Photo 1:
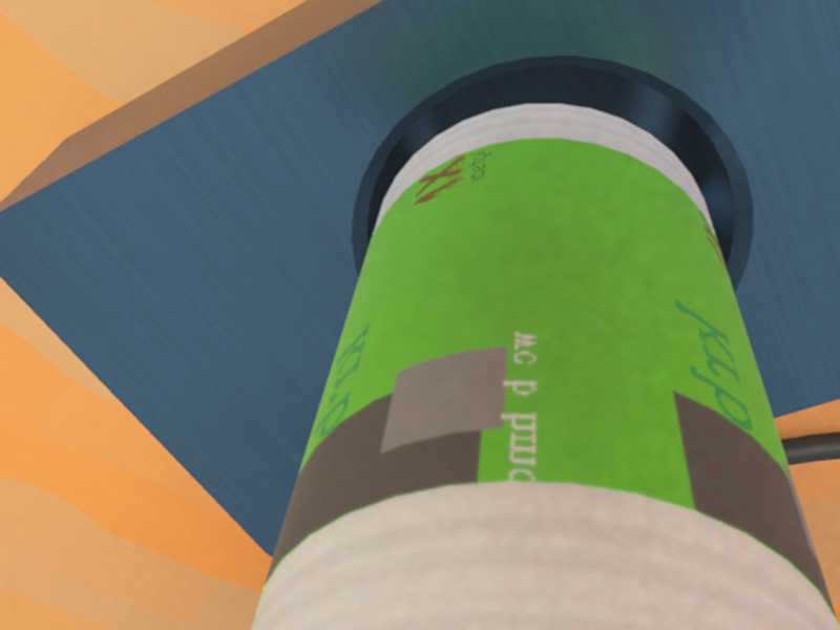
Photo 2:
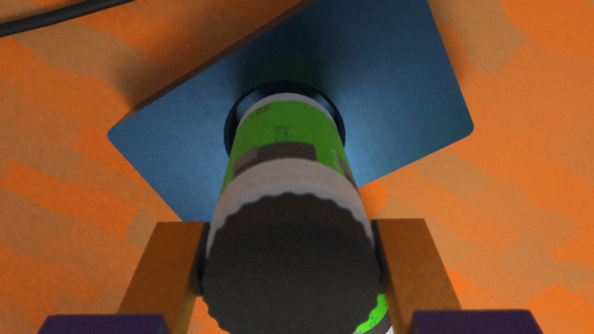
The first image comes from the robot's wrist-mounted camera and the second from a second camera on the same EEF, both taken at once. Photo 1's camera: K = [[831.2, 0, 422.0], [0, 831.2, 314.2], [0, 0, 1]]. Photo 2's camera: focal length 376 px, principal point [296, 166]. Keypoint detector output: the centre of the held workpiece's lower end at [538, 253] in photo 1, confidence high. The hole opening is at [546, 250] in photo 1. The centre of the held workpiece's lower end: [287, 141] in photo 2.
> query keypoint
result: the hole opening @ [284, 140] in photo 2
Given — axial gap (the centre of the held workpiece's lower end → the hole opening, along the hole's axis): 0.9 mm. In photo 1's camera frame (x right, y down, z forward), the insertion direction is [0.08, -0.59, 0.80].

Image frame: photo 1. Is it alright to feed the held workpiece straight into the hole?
Yes. It's lined up and straight, so slide it straight in.
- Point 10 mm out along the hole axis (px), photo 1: [549, 290]
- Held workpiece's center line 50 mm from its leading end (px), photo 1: [536, 539]
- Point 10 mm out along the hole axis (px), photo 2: [284, 149]
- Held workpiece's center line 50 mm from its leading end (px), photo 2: [289, 200]
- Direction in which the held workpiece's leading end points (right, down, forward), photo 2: [-0.04, -0.47, 0.88]
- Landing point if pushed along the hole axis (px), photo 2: [287, 140]
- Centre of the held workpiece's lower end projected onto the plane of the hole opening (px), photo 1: [538, 250]
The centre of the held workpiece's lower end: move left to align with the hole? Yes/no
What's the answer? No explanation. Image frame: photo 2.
Yes
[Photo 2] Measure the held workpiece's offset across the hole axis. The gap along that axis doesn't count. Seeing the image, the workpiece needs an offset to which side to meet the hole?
The left
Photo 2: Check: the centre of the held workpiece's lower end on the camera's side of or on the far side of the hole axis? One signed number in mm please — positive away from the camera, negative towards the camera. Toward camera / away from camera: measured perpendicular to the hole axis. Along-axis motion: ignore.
-0.1
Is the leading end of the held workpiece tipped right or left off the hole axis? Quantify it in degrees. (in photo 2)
Left, 2°
